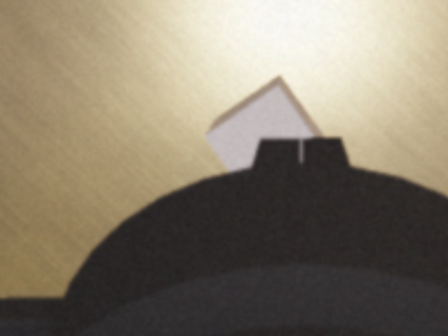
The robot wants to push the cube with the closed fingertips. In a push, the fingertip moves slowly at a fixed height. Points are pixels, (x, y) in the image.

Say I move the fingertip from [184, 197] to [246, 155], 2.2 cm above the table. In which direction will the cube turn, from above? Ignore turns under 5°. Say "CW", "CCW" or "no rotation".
no rotation
